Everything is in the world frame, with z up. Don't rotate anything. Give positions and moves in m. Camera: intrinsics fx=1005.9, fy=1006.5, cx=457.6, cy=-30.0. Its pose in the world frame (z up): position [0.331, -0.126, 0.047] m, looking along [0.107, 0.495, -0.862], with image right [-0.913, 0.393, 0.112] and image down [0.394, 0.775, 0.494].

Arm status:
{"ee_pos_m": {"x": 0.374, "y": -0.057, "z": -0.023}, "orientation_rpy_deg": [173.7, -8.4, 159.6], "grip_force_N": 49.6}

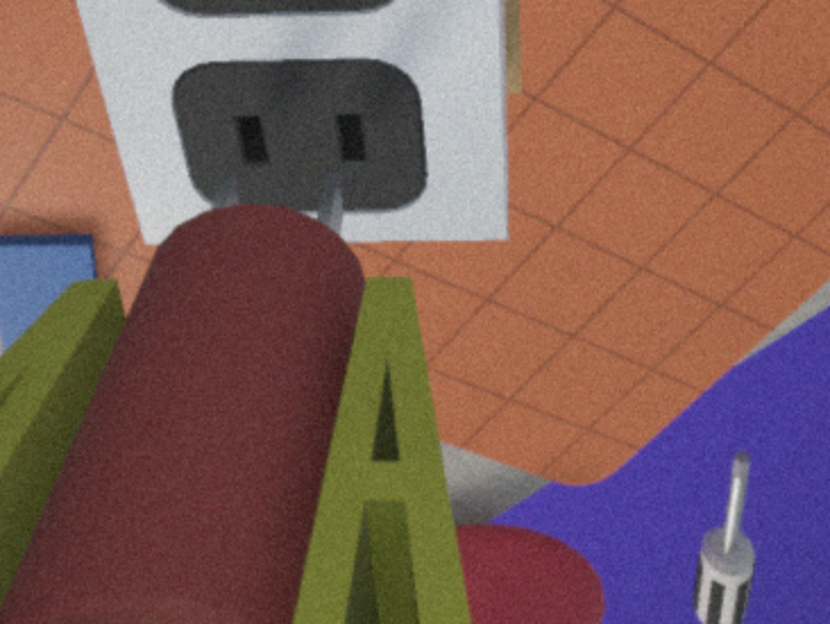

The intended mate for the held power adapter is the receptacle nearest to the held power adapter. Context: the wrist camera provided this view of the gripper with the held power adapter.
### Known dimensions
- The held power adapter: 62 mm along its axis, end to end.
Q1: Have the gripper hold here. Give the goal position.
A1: {"x": 0.374, "y": -0.057, "z": -0.023}

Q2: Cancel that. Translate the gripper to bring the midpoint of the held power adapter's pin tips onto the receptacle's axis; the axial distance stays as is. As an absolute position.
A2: {"x": 0.371, "y": -0.060, "z": -0.023}
